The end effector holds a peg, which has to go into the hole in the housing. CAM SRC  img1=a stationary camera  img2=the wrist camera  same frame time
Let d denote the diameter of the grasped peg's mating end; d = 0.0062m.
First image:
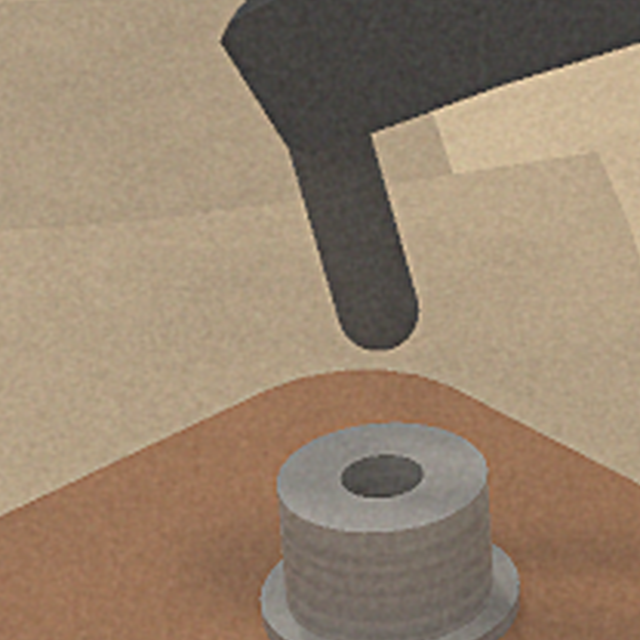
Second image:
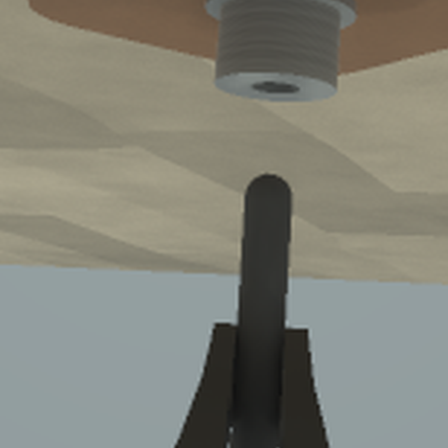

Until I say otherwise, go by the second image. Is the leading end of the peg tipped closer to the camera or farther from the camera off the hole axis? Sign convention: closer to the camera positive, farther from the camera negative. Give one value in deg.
11.2
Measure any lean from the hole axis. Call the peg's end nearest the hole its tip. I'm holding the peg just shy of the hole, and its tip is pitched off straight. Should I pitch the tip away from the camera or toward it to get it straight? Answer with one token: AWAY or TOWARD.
AWAY
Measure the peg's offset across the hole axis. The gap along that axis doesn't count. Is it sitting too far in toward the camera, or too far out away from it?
Too far in toward the camera
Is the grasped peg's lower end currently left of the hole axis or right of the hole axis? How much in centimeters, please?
0.01 cm right
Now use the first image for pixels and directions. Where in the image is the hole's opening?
[382, 476]
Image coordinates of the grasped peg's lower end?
[388, 345]
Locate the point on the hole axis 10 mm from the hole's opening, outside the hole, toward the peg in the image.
[374, 363]
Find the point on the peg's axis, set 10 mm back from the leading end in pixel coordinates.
[355, 230]
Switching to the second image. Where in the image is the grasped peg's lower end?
[269, 174]
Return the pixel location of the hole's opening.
[275, 87]
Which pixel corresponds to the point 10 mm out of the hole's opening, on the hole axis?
[270, 162]
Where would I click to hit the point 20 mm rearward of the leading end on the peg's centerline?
[260, 330]
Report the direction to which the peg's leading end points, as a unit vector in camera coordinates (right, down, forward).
[0.06, -1.00, 0.07]
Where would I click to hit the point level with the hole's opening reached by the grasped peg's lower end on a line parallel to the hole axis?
[276, 85]
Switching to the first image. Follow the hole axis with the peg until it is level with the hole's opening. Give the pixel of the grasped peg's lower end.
[397, 478]
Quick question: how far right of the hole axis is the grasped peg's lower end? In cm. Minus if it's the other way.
0.12
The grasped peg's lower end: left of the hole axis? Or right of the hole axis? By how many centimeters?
0.12 cm right
